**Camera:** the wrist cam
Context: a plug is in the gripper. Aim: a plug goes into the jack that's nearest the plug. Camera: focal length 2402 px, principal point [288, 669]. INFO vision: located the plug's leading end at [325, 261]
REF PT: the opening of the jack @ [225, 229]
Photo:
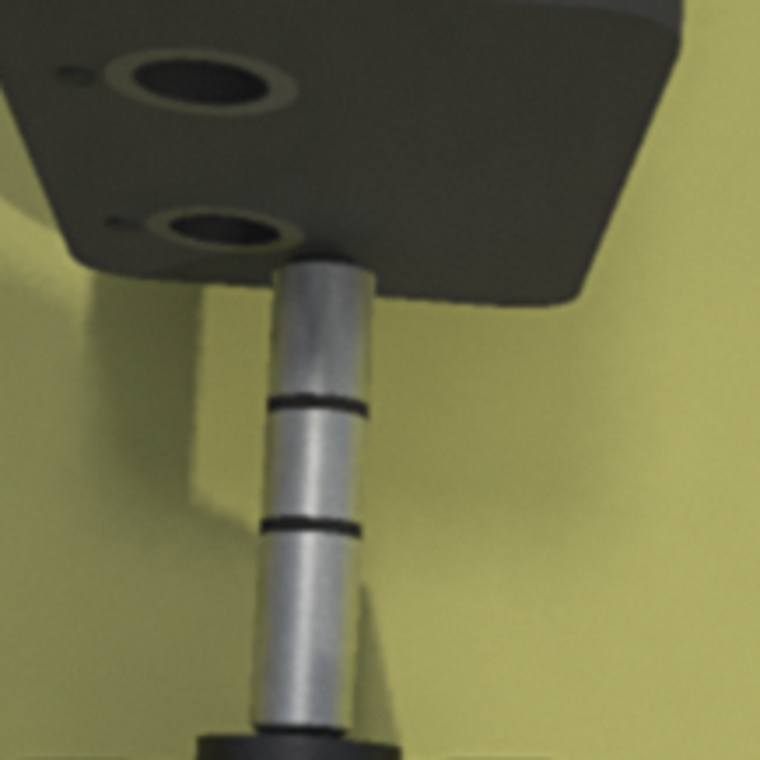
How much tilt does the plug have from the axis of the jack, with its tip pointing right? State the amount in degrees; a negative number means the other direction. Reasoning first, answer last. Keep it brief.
Tip at [325, 261]
20 mm back along its center line: [308, 580]
If it were straight, that would be at [298, 579]
The difference has a component of 9.4 px right
At about 16.28 px/mm, that's 9.4 / 16.28 = 0.6 mm
Its rear end leans asin(0.6 / 20) = 2° that way, so its tip points left
Answer: -2

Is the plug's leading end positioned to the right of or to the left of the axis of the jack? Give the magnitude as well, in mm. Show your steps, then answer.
Tip at [325, 261], jack at [225, 229]
Gap along the axis ≈ 1.1 mm
Pushed straight in, it lands at [327, 243]
Its miss has a component of 102.6 px right
Scale that way ≈ 16.14 px/mm
Offset = 102.6 / 16.14 = 6.4 mm
Answer: right, 6.4 mm

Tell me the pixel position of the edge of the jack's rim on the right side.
[282, 234]

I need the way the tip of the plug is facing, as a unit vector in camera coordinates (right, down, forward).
[0.05, -0.99, 0.09]
